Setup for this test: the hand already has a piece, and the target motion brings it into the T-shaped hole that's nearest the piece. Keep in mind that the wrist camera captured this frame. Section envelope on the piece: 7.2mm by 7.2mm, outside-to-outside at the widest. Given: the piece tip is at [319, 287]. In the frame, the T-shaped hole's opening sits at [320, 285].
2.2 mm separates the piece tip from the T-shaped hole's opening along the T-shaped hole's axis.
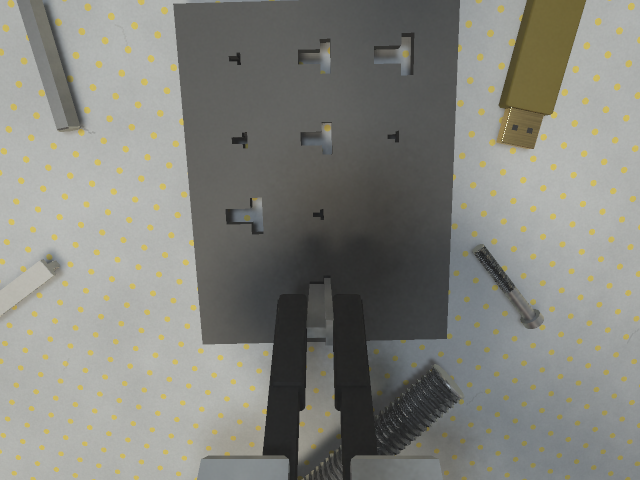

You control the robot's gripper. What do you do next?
It's lined up and straight, so guide it straight in.
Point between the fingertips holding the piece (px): [319, 308]
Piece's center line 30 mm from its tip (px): [319, 320]
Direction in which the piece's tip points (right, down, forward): [0.00, -0.20, 0.98]
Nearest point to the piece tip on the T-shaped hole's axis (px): [320, 287]
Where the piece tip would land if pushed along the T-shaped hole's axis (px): [319, 285]
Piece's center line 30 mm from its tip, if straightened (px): [319, 321]
